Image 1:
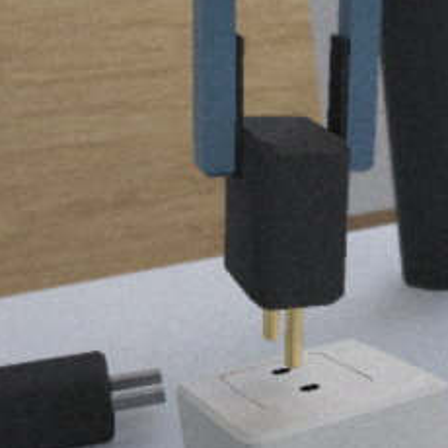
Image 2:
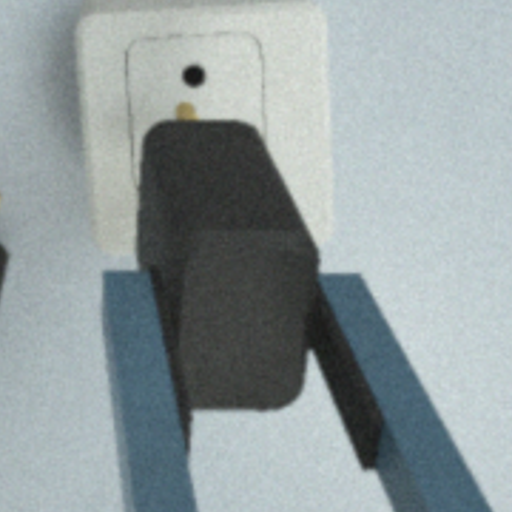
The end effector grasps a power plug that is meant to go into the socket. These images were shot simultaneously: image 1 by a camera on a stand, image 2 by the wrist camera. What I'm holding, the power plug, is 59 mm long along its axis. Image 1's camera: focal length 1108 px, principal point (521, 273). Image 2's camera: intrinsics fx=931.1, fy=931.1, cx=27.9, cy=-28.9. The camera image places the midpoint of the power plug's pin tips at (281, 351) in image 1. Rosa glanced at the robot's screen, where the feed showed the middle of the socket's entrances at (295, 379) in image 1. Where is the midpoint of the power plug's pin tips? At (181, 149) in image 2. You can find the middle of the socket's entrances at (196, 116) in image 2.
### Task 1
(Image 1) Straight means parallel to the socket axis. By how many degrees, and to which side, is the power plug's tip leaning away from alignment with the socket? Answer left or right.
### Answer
8 degrees, left
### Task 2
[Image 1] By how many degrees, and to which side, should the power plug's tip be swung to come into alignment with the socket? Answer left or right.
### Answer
8 degrees, right
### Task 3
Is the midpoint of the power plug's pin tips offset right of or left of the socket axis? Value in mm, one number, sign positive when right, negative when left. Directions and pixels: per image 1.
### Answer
-2.5
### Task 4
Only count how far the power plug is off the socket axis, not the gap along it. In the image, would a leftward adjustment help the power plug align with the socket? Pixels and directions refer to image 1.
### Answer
No
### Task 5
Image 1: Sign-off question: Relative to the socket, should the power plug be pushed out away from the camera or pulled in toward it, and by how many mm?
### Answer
Out away from the camera, 5.3 mm
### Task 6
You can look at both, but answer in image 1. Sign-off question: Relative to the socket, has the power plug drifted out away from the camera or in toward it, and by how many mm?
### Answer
In toward the camera, 5.3 mm
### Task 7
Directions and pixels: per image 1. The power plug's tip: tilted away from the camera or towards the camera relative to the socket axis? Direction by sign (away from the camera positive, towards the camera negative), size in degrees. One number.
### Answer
7
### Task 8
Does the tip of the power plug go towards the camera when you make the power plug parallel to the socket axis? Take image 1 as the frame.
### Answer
yes
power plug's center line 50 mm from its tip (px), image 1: (285, 164)
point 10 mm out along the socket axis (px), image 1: (290, 343)
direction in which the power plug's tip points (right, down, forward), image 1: [-0.09, 0.94, 0.32]
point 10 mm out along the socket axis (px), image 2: (200, 131)
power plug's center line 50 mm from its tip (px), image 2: (229, 296)
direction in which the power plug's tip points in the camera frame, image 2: [0.00, -0.31, 0.95]
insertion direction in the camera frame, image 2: [0.10, -0.16, 0.98]
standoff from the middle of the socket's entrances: 9.7 mm
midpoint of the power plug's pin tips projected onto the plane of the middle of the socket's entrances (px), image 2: (178, 134)
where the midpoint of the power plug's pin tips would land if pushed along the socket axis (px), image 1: (286, 386)
